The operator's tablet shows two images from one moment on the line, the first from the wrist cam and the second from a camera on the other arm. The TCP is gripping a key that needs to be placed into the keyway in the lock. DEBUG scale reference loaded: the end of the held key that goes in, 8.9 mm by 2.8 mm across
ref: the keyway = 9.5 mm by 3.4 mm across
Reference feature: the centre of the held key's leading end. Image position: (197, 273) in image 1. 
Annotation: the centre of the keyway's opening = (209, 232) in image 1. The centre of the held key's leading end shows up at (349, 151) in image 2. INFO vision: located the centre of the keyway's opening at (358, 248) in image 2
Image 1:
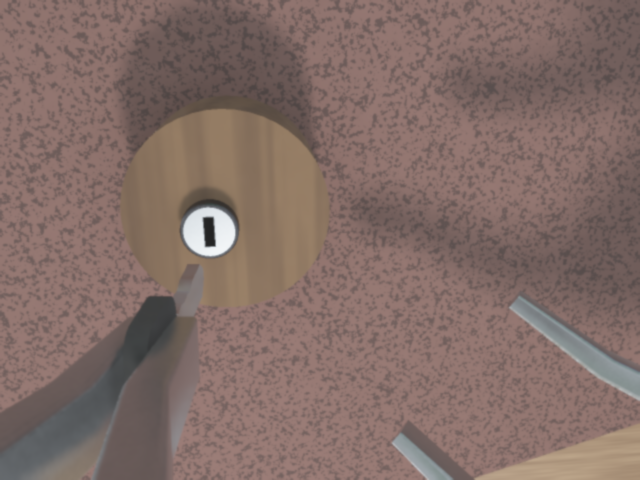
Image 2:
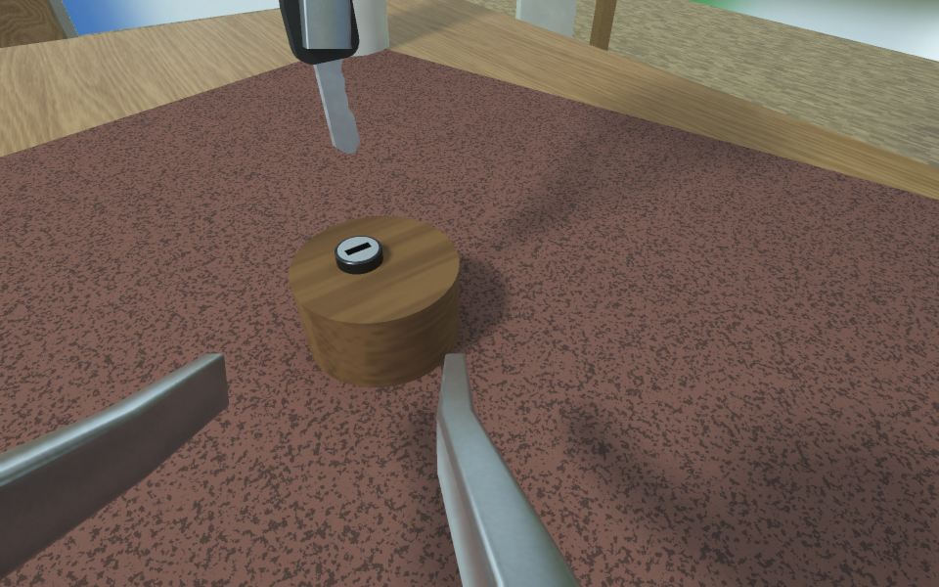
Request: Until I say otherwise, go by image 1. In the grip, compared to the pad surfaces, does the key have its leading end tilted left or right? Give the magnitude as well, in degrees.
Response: 0°
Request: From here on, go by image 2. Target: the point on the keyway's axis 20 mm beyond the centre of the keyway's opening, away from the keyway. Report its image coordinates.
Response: (349, 201)
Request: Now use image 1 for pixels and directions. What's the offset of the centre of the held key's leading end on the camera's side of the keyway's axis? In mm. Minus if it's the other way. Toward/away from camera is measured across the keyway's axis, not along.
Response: 3
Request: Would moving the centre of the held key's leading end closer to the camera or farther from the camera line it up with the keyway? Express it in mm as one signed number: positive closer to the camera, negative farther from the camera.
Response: -3
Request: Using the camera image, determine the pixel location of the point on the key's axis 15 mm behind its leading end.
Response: (182, 303)
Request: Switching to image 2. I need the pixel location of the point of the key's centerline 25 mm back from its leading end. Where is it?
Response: (330, 67)
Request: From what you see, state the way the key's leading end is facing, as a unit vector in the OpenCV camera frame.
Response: [0.07, 0.79, 0.61]
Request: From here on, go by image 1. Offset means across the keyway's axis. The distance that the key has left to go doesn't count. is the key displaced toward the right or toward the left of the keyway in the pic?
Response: toward the left
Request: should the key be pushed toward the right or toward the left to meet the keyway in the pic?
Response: toward the right
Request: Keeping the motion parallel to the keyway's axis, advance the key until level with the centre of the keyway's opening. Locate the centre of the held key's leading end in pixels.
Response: (209, 223)
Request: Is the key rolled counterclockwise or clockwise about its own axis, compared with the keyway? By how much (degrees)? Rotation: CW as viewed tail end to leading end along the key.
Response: 0°
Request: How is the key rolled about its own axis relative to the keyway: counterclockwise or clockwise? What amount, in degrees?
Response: 0°
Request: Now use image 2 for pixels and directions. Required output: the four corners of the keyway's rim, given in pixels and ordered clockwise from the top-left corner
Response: (344, 251), (367, 242), (372, 246), (348, 255)
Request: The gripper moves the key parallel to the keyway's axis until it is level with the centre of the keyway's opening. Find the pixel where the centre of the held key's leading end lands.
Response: (365, 246)
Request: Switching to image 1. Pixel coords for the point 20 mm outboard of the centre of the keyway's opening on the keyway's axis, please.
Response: (203, 257)
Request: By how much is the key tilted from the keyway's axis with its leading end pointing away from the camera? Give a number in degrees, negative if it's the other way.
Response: -3
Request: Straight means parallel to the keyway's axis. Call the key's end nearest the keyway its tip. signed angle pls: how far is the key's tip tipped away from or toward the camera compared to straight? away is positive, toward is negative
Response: -3°
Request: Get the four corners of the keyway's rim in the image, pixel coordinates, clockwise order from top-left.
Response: (202, 216), (214, 216), (216, 246), (204, 247)
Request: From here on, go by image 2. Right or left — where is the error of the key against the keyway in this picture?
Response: Right
